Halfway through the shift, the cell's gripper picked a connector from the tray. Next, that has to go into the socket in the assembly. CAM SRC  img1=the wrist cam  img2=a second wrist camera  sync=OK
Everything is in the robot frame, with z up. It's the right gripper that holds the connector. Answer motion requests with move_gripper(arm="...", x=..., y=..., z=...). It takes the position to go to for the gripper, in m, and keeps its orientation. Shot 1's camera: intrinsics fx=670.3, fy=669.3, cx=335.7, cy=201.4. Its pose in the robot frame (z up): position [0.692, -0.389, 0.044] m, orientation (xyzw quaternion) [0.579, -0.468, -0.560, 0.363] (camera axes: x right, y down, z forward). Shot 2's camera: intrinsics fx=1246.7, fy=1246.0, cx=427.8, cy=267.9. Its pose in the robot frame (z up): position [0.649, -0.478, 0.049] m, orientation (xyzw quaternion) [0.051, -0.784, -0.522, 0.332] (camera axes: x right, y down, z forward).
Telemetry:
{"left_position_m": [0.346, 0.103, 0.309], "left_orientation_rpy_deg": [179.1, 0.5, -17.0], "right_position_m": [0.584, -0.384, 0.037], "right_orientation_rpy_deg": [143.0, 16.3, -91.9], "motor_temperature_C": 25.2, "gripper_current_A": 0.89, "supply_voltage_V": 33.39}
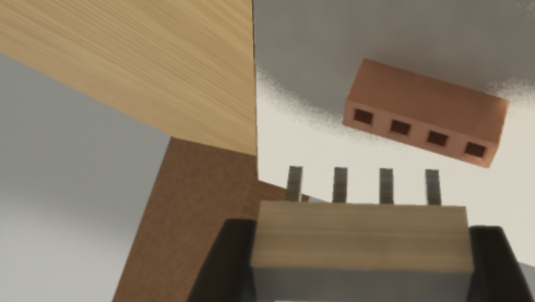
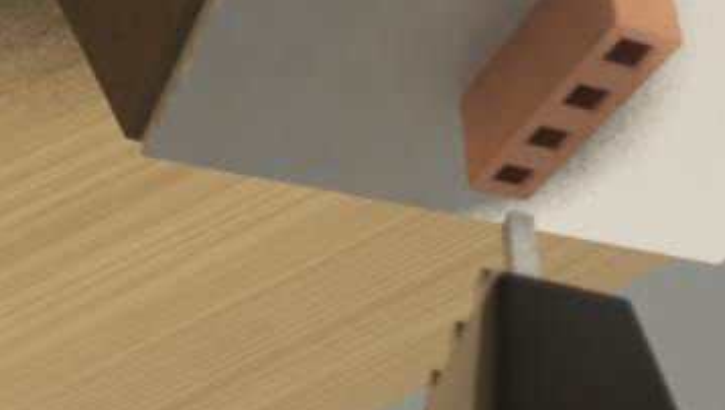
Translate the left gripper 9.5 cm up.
move_gripper(arm="left", x=0.346, y=0.103, z=0.404)
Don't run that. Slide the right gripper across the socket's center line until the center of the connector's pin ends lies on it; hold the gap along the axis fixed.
move_gripper(arm="right", x=0.576, y=-0.391, z=0.041)
